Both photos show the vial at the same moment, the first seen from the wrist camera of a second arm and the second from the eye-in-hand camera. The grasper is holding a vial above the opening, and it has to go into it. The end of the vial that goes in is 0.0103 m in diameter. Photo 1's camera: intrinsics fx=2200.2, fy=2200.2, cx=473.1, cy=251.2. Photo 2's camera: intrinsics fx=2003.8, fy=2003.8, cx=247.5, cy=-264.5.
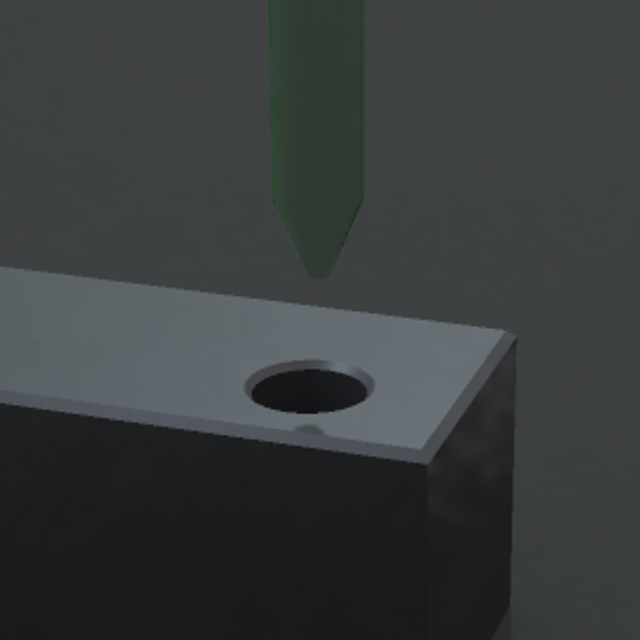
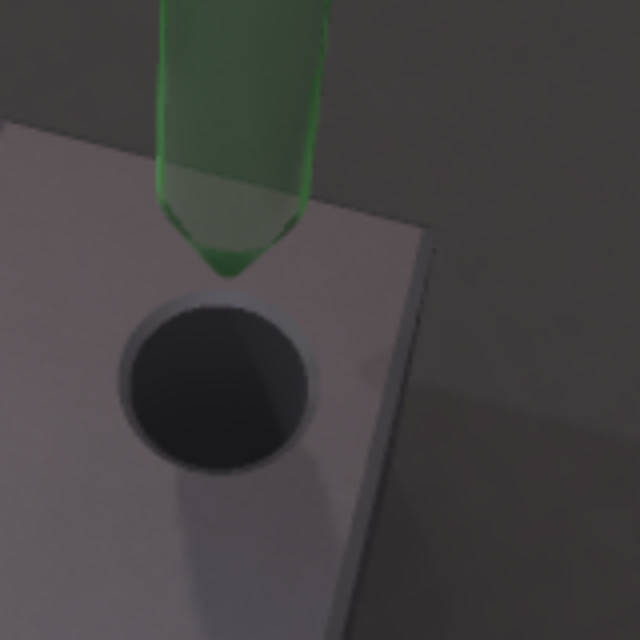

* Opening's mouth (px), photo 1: [309, 385]
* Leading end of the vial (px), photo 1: [318, 274]
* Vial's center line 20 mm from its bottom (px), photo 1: [317, 105]
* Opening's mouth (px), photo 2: [219, 379]
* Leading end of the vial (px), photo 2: [228, 261]
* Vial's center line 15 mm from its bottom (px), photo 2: [236, 133]
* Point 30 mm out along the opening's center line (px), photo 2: [236, 138]
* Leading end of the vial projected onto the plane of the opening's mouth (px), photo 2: [220, 365]
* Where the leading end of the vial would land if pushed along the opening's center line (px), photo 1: [319, 386]
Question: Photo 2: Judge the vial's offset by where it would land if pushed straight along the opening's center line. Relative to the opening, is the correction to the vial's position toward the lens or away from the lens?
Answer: Toward the lens
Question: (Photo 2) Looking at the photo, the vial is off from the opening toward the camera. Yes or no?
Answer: No
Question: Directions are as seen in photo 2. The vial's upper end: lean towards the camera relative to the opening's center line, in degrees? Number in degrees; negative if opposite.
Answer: 0
